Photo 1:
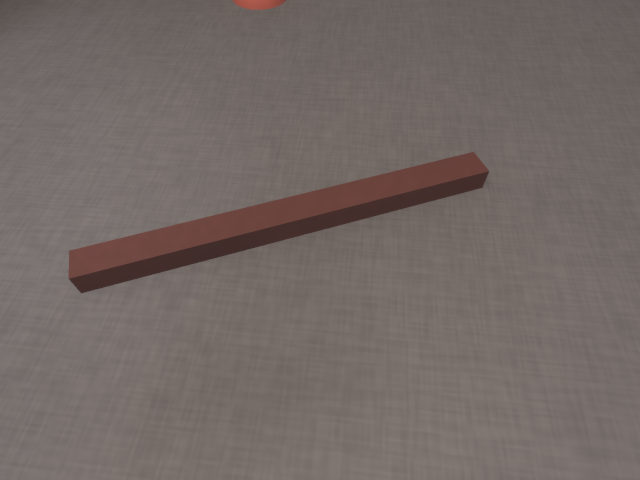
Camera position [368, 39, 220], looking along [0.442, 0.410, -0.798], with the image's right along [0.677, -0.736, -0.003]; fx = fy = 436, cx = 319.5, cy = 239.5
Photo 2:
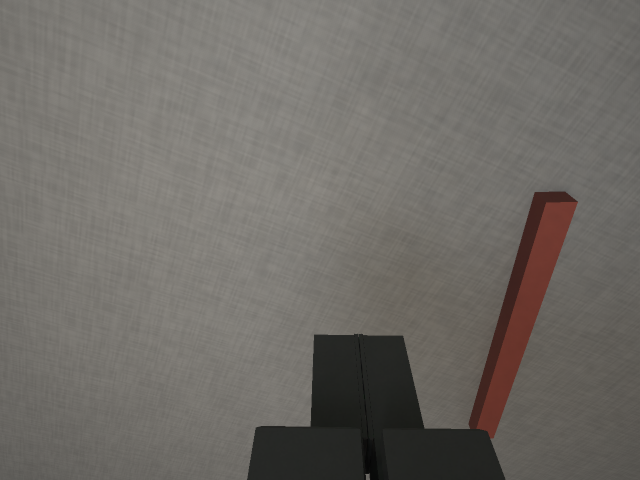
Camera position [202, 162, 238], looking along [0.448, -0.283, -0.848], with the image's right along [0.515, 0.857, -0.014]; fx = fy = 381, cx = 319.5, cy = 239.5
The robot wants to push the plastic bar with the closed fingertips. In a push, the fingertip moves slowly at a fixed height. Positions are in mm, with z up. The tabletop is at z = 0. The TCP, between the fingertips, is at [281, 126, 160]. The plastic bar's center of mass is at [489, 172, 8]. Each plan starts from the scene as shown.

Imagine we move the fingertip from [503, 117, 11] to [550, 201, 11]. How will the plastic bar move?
It slides, and turns counterclockwise by about 30° (seen from above).

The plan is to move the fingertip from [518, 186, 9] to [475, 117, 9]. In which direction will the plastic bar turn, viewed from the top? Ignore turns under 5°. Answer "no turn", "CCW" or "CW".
CW

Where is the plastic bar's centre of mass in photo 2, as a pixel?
[510, 339]

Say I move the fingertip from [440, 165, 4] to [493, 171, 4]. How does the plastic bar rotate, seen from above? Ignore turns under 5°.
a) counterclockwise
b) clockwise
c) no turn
c
